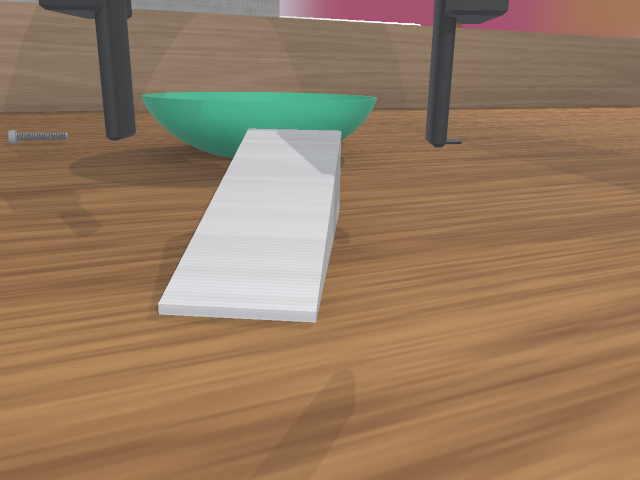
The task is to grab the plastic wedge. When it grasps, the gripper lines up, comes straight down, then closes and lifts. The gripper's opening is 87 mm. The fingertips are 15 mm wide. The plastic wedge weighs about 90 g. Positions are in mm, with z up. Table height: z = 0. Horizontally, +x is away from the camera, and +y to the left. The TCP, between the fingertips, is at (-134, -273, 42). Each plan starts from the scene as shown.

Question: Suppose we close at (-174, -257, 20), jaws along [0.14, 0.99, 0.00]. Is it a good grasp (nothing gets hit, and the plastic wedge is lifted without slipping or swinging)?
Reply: No.

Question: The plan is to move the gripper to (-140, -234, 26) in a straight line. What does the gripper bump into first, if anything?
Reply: Nothing

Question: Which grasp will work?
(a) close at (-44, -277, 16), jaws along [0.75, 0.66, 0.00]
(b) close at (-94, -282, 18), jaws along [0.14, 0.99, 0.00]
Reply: (b)

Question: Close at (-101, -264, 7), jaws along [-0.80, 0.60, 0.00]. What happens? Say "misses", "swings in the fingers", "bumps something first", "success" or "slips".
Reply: bumps something first

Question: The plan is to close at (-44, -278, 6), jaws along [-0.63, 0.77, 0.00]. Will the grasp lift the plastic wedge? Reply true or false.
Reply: false

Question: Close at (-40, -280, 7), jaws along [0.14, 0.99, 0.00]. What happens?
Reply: It's held firmly, and lifts cleanly.

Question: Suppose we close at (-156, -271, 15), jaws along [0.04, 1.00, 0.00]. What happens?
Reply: The fingers miss it, and close on air.
